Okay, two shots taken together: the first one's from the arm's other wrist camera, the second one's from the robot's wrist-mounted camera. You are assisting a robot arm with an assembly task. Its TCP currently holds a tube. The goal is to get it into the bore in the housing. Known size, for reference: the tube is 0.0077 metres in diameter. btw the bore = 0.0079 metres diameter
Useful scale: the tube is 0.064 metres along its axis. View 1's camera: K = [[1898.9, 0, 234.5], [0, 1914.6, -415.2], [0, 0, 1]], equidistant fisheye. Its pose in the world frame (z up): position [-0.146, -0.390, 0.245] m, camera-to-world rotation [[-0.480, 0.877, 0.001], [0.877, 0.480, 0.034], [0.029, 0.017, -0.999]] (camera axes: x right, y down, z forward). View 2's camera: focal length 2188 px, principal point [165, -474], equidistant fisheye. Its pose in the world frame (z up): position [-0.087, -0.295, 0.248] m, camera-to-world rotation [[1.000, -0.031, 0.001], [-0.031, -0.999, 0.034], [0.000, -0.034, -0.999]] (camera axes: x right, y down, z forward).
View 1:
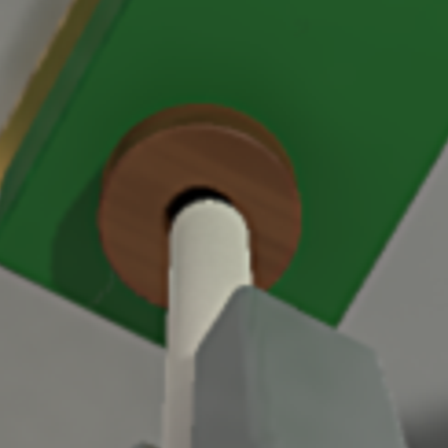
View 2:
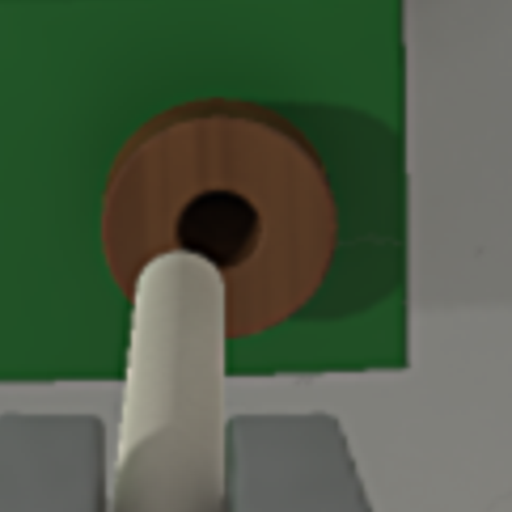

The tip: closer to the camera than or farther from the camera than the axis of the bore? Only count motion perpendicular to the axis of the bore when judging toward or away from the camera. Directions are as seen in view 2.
Farther

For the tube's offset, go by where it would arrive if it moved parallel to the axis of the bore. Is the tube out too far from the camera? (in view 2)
Yes

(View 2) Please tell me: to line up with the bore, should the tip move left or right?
Right

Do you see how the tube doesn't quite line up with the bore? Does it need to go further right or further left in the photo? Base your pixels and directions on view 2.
It needs to go further right.

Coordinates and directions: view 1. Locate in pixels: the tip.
[209, 236]

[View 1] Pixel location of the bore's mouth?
[199, 222]

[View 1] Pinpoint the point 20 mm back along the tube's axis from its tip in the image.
[210, 305]

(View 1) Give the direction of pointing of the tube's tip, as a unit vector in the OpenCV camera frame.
[-0.02, 0.02, 1.00]

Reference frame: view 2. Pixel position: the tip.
[180, 292]

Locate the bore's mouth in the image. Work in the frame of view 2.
[219, 230]

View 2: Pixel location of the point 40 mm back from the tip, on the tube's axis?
[170, 479]

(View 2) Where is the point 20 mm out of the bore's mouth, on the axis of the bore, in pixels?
[225, 296]

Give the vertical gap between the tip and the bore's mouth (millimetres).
15 mm

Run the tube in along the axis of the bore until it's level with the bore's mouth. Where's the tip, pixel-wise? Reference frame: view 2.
[179, 243]

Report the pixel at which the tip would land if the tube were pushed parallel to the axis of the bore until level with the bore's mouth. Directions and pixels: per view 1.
[207, 188]
